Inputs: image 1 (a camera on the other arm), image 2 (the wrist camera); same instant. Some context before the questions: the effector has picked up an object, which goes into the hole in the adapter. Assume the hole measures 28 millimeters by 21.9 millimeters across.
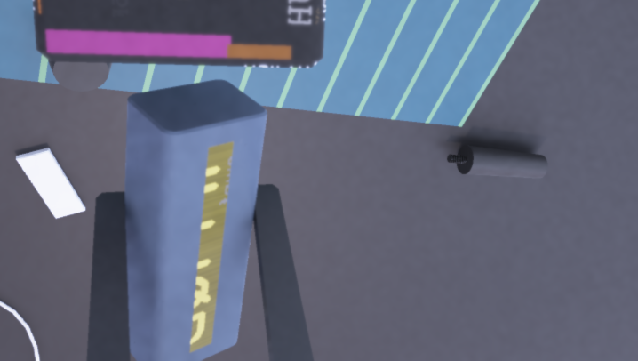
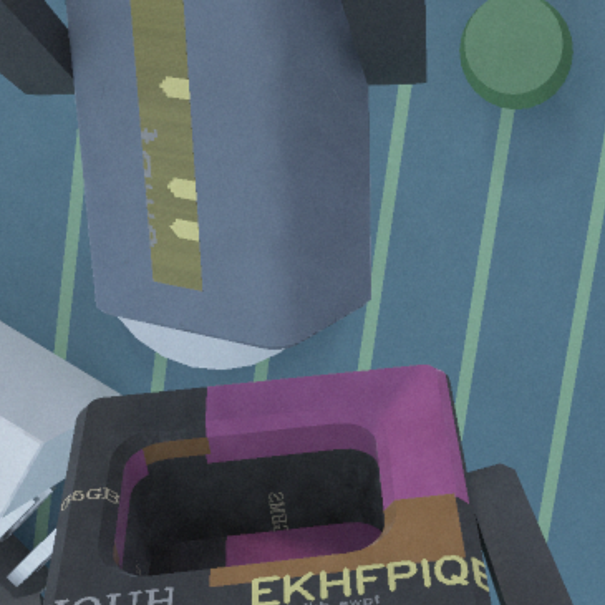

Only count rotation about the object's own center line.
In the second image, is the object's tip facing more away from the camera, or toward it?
Away
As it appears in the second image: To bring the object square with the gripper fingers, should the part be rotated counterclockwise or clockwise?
Counterclockwise
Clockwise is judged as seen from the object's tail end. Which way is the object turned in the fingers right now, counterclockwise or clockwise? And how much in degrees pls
26 degrees clockwise
